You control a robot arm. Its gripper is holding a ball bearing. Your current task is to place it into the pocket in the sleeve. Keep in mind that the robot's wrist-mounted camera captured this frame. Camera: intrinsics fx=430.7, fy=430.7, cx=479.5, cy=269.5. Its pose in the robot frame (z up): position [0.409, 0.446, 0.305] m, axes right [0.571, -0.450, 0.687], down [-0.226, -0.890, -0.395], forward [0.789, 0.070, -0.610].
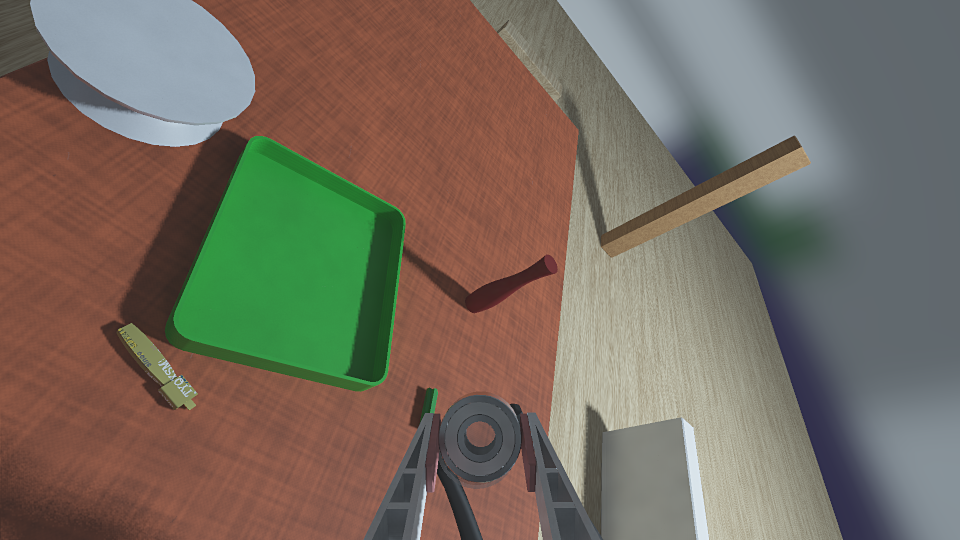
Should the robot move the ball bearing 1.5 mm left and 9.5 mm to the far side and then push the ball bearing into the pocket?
Not yet. Swing the ball bearing's back end 2° right and 6° to the far side, pivoting on its leading end. Then make that move, and guide it straight in.
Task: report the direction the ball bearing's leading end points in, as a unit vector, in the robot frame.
[0.75, -0.11, -0.65]
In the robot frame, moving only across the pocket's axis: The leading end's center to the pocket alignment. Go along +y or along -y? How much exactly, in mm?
7.8 mm -y
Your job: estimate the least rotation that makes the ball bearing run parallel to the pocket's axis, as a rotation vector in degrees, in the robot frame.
[4, -1, 5]
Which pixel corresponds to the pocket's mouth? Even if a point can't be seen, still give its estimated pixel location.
(476, 447)
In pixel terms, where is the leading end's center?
(480, 431)
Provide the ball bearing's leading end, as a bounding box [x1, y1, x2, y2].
[442, 391, 519, 472]
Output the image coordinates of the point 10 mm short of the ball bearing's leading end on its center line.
(480, 437)
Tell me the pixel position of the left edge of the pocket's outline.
(440, 447)
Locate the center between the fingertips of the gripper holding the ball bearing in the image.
(480, 425)
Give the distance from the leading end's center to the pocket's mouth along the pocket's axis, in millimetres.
12.9
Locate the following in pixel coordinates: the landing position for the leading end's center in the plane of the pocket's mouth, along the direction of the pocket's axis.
(480, 421)
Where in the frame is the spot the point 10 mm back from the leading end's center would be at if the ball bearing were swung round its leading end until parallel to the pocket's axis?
(481, 440)
